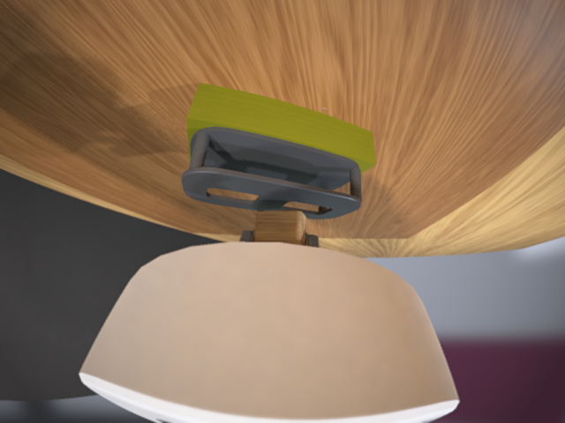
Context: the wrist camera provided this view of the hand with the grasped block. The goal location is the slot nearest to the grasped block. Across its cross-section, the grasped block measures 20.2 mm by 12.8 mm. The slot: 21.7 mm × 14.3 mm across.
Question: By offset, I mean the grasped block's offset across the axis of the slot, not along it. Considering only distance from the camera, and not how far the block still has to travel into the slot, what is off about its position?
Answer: It is too close to the camera
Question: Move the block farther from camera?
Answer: Yes
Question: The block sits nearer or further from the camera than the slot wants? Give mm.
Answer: Nearer, 3.4 mm.
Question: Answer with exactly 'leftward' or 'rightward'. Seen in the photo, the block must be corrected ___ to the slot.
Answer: rightward
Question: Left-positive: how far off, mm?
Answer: 10.8 mm
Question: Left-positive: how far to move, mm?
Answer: -10.8 mm
